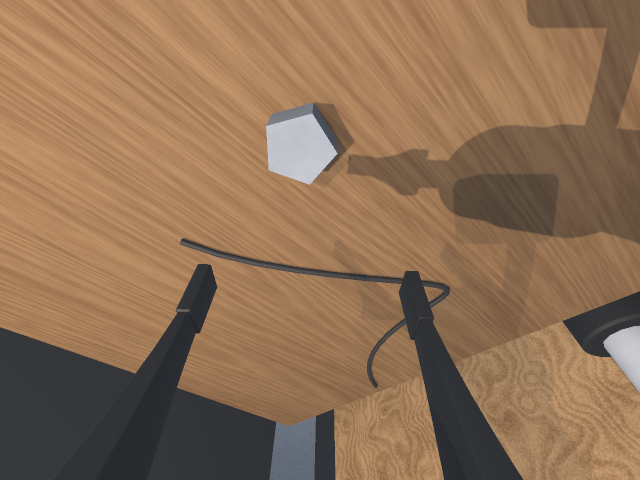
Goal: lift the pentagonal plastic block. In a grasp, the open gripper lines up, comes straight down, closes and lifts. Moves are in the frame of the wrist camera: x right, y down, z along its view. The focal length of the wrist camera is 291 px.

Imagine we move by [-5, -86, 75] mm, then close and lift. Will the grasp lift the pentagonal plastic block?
Yes

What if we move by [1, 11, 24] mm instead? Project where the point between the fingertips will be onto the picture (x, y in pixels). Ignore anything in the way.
[313, 294]

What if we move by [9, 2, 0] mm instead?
[329, 282]

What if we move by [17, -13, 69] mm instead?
[338, 245]

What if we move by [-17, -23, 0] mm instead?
[267, 222]
